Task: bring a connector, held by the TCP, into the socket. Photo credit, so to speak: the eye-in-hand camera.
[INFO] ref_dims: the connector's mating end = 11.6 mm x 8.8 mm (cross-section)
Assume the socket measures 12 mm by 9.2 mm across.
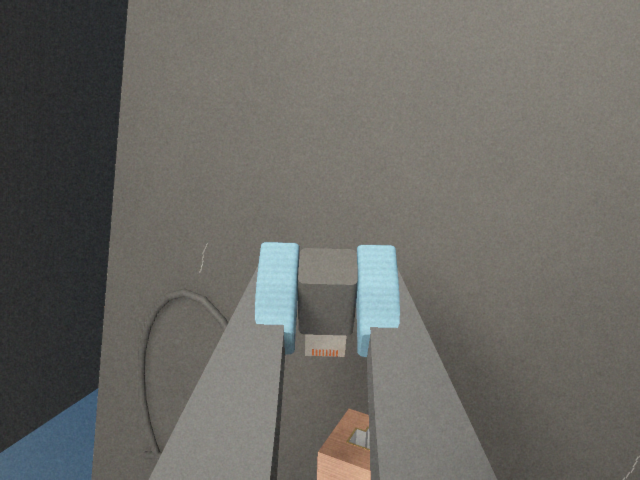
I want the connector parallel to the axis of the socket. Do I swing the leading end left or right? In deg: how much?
1° right

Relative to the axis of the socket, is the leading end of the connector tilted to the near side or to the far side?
far side

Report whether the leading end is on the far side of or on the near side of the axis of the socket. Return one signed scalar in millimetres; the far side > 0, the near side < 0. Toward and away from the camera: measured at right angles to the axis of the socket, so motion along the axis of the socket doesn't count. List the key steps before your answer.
Leading end at (325, 347), socket at (369, 441)
Gap along the axis ≈ 35.2 mm
Pushed straight in, it lands at (321, 443)
Its miss has a component of 6.5 px to the near side
Scale that way ≈ 2.12 px/mm
Offset = 6.5 / 2.12 = 3.1 mm
So: -3.1

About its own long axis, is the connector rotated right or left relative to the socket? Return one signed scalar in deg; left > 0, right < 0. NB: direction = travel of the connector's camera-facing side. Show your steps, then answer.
Across its leading end, its midline runs from (305, 346) to (344, 347)
Matched to the socket, that would run from (307, 339) to (342, 354)
So it's rolled about 25° right
So: -25

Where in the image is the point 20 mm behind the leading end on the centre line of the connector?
(326, 307)

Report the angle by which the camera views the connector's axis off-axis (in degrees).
32

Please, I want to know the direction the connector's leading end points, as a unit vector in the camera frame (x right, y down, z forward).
[-0.01, 0.68, 0.73]

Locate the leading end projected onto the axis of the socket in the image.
(377, 345)

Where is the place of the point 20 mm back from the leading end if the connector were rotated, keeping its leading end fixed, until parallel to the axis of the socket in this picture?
(327, 285)
